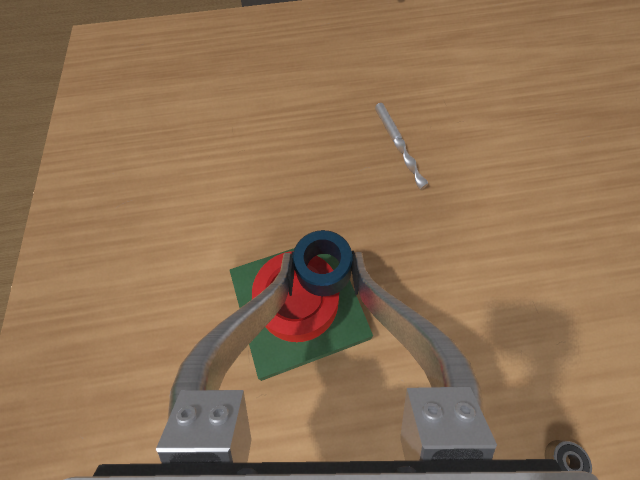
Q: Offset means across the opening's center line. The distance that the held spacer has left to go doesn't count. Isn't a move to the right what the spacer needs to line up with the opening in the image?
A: No
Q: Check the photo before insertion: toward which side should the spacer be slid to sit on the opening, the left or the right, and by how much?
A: The left, 15.9 mm
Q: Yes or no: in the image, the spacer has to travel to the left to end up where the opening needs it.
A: Yes
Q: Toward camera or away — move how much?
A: 7.5 mm toward the camera.
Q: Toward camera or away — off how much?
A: 7.5 mm away from the camera.
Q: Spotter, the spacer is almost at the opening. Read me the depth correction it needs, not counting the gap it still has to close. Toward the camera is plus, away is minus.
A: +7.5 mm
